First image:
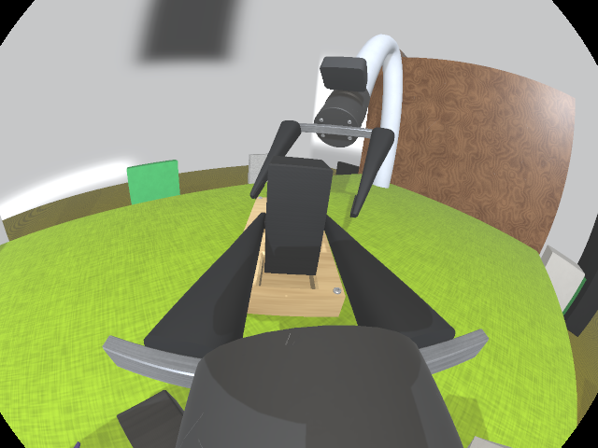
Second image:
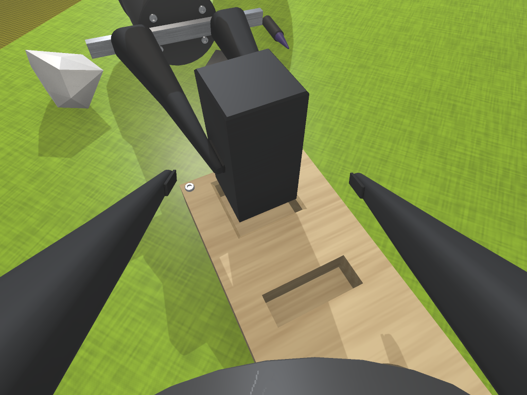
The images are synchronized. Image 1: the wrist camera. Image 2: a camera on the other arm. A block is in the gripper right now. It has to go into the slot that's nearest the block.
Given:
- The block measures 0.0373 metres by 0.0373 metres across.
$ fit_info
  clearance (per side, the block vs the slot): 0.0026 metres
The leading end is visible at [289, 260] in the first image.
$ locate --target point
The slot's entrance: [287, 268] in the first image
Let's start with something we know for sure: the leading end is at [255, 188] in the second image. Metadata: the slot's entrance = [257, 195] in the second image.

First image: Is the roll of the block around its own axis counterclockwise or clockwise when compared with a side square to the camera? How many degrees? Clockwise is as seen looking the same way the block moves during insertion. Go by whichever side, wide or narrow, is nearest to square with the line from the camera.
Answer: counterclockwise, 4°
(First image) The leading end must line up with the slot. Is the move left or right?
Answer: left
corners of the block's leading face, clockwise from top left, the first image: [269, 247], [309, 249], [314, 275], [265, 272]
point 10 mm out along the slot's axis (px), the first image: [288, 258]
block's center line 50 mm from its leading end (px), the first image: [295, 200]
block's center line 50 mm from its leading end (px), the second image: [251, 127]
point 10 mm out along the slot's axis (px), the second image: [256, 186]
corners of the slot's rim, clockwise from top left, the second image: [214, 183], [271, 161], [302, 207], [240, 234]
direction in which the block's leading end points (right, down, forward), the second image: [0.01, 0.58, 0.82]
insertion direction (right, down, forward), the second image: [0.02, 0.58, 0.82]
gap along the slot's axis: 8 mm
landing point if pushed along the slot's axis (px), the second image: [255, 196]
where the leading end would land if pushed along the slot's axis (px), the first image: [289, 268]
